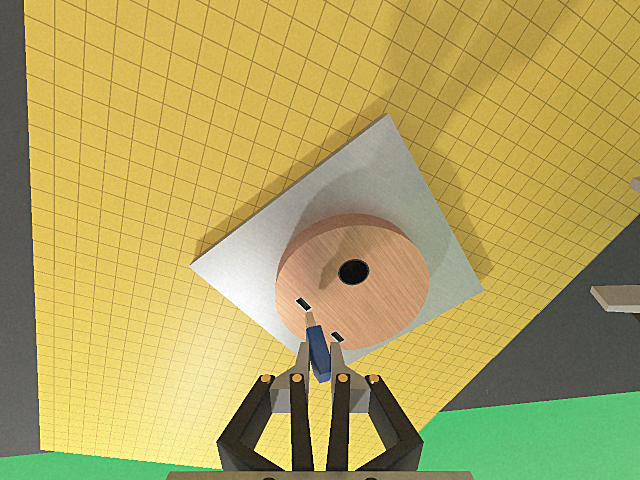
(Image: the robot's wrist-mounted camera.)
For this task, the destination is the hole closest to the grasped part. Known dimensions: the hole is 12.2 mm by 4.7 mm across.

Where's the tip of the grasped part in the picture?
[308, 316]

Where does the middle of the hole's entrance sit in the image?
[303, 304]

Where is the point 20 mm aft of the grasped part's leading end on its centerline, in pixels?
[316, 345]

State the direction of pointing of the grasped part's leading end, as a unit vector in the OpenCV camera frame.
[-0.27, -0.64, 0.72]

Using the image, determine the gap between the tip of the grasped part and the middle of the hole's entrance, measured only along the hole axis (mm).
13 mm

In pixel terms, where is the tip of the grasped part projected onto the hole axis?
[304, 317]

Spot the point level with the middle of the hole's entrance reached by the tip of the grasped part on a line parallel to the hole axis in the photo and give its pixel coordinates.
[307, 303]

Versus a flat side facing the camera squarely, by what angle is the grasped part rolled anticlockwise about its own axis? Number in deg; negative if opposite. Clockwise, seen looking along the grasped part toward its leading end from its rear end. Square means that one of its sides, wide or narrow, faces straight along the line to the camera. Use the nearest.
-9

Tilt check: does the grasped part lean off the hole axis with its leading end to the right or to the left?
left

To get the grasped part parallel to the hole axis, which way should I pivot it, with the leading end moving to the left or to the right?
right

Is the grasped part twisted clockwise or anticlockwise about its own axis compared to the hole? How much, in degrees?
clockwise, 36 degrees

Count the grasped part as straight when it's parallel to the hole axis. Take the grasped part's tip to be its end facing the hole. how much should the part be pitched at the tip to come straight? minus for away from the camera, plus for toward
-14°

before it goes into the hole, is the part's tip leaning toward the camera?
yes
